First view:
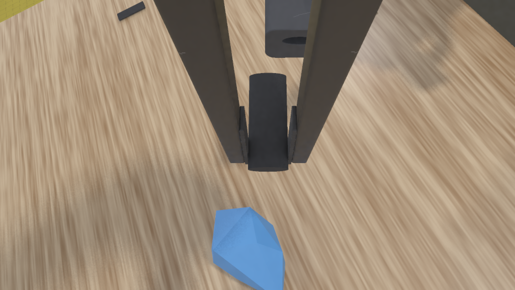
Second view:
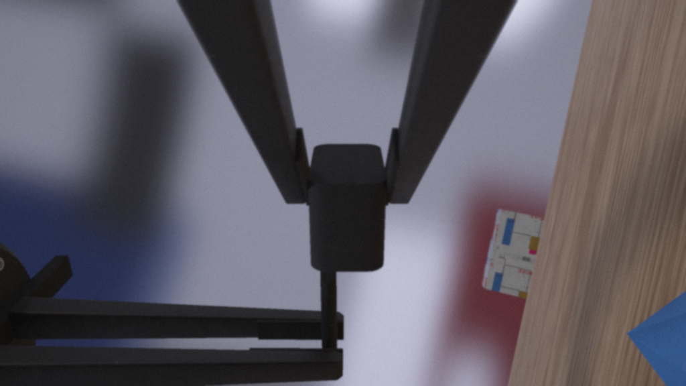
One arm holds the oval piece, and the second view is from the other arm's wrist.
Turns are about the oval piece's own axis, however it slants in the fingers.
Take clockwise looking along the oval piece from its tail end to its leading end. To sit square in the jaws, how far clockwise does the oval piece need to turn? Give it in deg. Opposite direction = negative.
0
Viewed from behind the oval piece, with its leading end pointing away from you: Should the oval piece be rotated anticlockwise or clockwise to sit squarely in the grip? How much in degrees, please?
0 degrees
